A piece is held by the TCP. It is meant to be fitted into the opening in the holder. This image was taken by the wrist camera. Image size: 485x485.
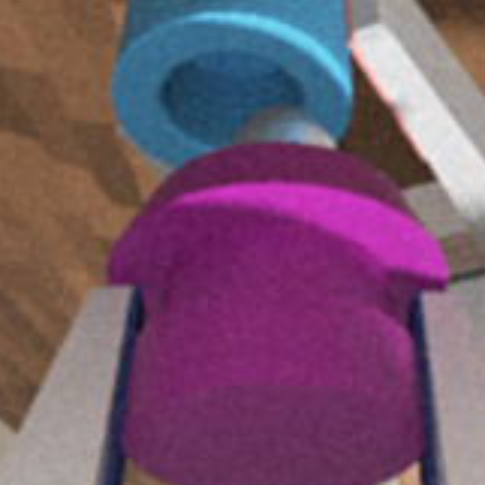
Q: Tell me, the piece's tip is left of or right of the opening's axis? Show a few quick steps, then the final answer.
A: Leading end at [282, 132], opening at [232, 108]
Gap along the axis ≈ 3.1 mm
Pushed straight in, it lands at [282, 117]
Its miss has a component of 50.6 px right
Scale that way ≈ 6.5 px/mm
Offset = 50.6 / 6.5 = 7.8 mm
Answer: Right
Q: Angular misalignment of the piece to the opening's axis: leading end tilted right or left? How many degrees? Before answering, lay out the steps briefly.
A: Leading end at [282, 132]
50 mm back along its center line: [273, 446]
If it were straight, that would be at [275, 446]
The difference has a component of 1.4 px left
At about 8.46 px/mm, that's 1.4 / 8.46 = 0.2 mm
Its rear end leans asin(0.2 / 50) = 0° that way
Answer: 0°
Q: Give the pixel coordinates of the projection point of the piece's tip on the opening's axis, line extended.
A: [231, 122]
